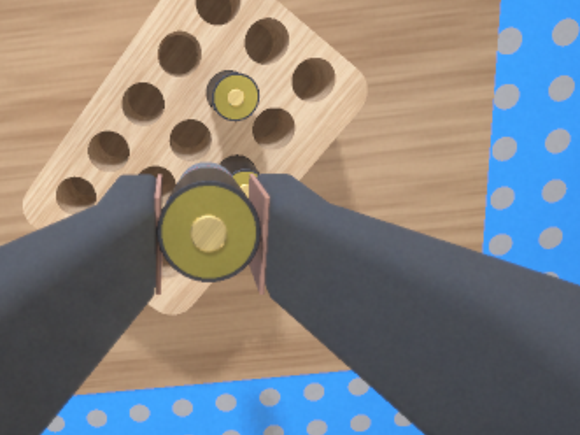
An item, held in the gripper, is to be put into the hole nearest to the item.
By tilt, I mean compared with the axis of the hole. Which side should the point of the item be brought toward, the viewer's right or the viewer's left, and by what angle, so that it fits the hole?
The viewer's left, 4°
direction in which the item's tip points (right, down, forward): [0.07, -0.13, 0.99]

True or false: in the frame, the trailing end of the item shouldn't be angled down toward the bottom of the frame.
False

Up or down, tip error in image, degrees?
Down 9°
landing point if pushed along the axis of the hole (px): (195, 149)
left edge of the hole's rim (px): (169, 140)
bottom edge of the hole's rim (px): (190, 161)
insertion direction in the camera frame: [0.01, -0.28, 0.96]

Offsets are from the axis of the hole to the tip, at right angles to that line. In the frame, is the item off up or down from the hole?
down

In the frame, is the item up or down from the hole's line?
It's down from the line in the frame.

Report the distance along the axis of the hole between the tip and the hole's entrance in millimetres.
Can't tell exactly from nearly end-on: probably 62 to 85 mm. A side view would settle it.
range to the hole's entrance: 22.1 cm
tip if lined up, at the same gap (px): (199, 179)
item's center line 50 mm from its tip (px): (207, 218)
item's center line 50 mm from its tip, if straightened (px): (222, 254)
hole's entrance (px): (190, 140)
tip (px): (206, 191)
